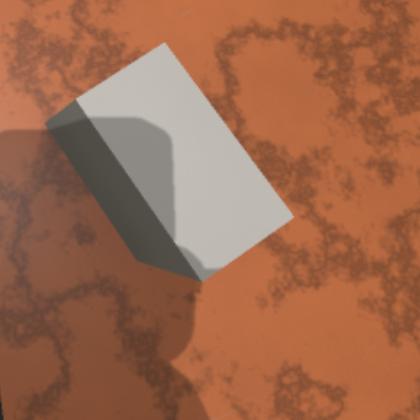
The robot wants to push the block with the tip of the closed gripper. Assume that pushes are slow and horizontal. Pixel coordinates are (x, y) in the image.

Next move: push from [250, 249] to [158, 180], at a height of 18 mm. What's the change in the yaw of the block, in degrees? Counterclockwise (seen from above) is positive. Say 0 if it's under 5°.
0

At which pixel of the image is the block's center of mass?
[149, 162]

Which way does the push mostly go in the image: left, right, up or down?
left
